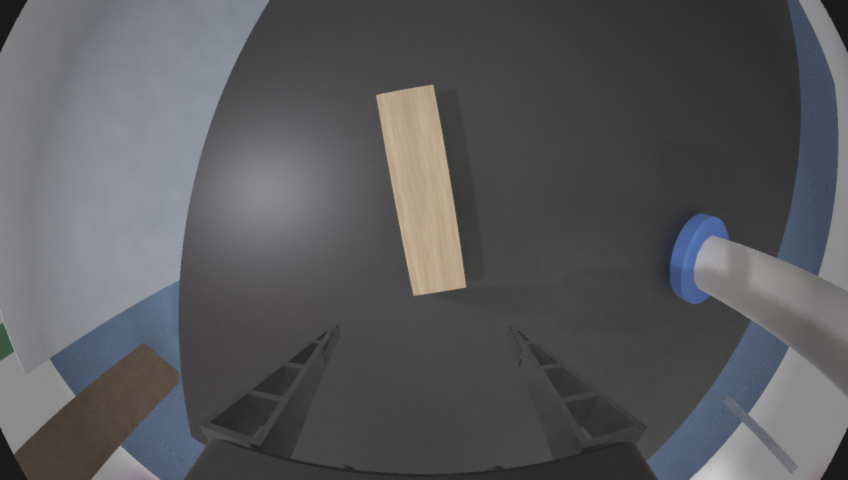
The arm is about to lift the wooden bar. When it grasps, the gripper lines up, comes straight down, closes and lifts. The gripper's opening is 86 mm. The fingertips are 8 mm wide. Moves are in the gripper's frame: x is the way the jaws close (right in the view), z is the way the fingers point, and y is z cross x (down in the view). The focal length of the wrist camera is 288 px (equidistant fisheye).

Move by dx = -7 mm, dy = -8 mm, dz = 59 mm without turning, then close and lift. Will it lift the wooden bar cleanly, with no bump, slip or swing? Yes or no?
Yes

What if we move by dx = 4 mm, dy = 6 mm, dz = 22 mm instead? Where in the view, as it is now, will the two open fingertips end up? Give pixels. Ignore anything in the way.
[357, 320] and [502, 319]

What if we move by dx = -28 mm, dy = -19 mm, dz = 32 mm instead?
[308, 273] and [449, 275]

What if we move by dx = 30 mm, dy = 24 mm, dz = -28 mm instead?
[394, 405] and [568, 392]

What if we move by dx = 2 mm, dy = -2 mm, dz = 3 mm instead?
[344, 324] and [508, 324]

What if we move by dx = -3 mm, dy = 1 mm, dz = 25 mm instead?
[345, 309] and [490, 310]

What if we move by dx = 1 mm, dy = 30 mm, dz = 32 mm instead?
[359, 344] and [489, 344]

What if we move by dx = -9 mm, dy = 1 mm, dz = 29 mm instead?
[338, 307] and [479, 308]
